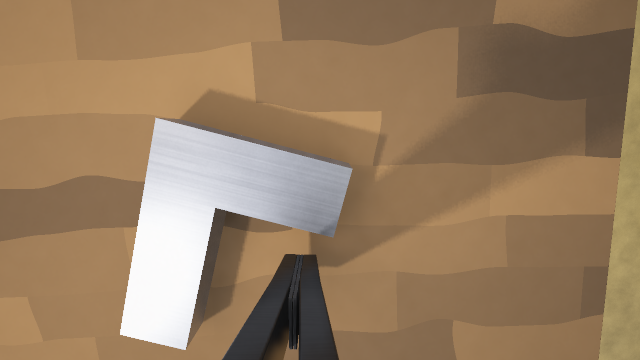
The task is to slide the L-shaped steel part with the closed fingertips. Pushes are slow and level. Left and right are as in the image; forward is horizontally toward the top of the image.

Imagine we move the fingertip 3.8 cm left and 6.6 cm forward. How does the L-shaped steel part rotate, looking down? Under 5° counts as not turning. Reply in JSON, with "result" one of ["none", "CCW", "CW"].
{"result": "CCW"}
